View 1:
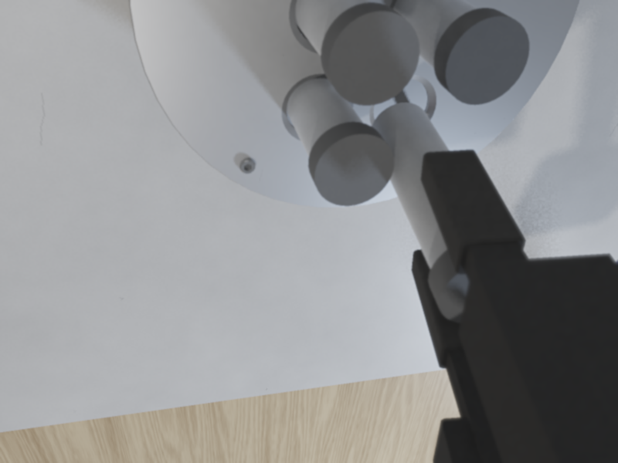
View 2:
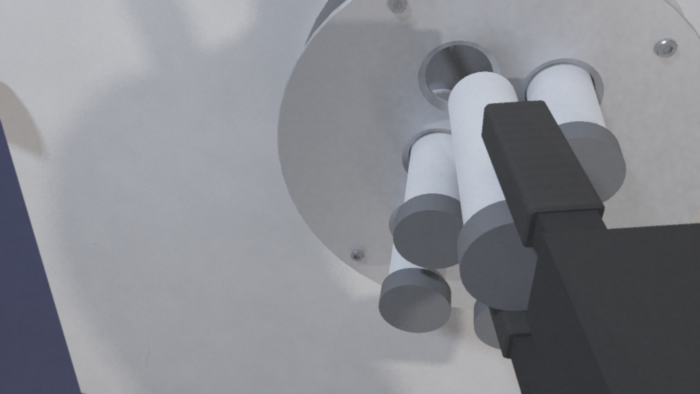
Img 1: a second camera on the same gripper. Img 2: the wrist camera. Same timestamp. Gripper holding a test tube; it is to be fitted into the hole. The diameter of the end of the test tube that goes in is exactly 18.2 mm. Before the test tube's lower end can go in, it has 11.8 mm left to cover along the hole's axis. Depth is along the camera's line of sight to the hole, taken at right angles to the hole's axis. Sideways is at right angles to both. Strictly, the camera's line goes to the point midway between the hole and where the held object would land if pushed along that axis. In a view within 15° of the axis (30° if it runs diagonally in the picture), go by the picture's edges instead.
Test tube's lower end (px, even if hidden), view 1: (398, 127)
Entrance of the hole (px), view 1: (403, 109)
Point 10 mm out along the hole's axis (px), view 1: (415, 122)
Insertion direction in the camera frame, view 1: [-0.24, -0.60, 0.76]
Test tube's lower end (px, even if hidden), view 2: (481, 101)
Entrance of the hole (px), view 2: (458, 78)
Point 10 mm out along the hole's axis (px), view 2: (458, 95)
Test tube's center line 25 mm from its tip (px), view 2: (492, 148)
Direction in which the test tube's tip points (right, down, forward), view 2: [0.07, -0.58, 0.81]
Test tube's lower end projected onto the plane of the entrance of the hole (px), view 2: (481, 80)
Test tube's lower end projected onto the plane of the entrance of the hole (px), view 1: (385, 110)
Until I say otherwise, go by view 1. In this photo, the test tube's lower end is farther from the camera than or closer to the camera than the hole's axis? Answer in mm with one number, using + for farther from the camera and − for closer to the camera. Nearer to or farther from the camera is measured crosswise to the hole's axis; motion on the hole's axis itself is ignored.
-4
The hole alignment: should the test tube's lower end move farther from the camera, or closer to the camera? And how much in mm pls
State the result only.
4 mm farther
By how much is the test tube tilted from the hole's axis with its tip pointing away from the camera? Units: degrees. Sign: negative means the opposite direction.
0
